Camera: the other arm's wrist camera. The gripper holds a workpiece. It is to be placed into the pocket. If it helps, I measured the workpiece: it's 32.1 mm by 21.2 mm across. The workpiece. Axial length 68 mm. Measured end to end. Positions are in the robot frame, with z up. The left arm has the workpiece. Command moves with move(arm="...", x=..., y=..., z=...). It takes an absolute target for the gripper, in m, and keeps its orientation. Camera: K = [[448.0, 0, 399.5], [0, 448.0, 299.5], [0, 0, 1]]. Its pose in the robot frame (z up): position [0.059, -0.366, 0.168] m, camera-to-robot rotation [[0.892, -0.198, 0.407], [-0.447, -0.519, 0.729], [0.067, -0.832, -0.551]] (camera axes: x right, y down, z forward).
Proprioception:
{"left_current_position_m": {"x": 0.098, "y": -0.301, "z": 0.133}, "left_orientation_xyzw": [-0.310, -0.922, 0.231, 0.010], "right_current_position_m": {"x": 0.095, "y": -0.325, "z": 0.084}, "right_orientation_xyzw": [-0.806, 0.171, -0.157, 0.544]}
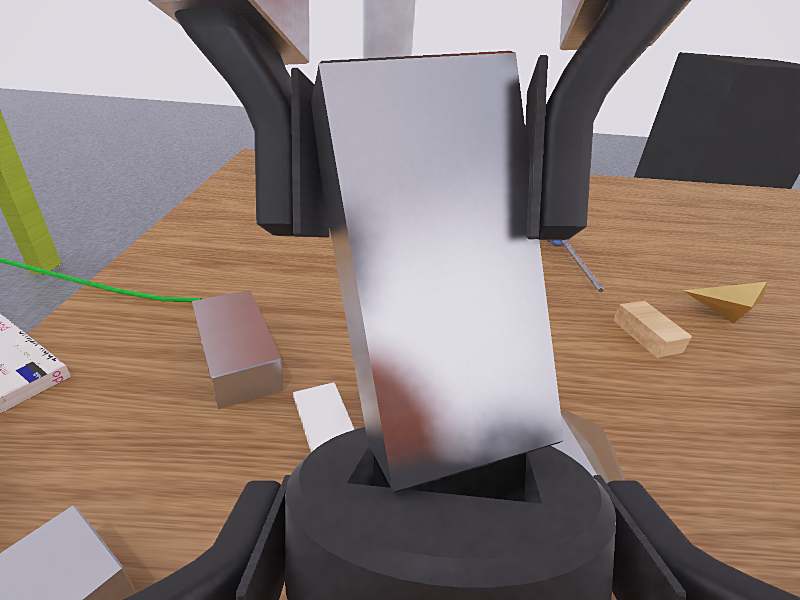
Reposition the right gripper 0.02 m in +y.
move(arm="right", x=0.095, y=-0.305, z=0.084)
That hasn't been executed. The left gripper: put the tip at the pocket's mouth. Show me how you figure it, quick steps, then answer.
Now at {"x": 0.098, "y": -0.301, "z": 0.133}
Move by {"x": -0.003, "y": -0.001, "z": -0.004}
x: 0.098 - 0.003 = 0.095
y: -0.301 - 0.001 = -0.302
z: 0.133 - 0.004 = 0.129
=> move(arm="left", x=0.095, y=-0.302, z=0.129)
